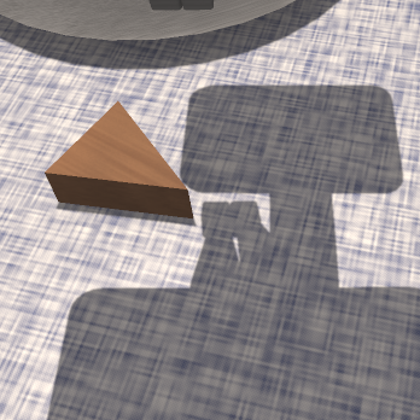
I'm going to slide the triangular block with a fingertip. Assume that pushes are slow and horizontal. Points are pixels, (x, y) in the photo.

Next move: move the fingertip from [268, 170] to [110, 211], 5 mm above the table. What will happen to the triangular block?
It slides, and turns clockwise by about 70° (seen from above).

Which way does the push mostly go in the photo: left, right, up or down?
left
